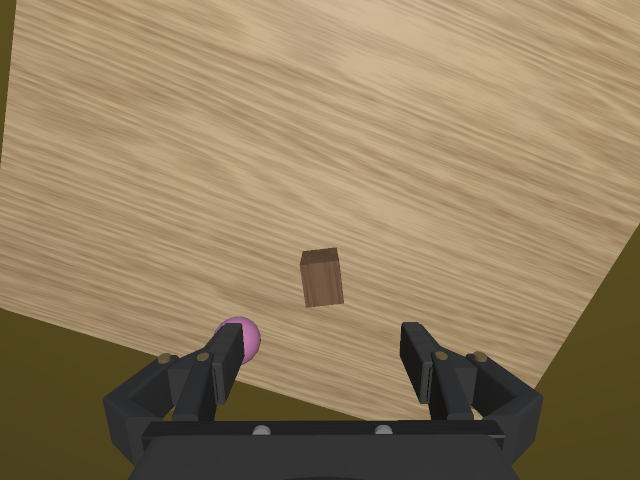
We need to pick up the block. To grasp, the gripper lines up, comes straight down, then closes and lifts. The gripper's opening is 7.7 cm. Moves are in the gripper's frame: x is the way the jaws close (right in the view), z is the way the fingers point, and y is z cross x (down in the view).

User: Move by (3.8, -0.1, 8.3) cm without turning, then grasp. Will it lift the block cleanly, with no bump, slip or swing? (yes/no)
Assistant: no
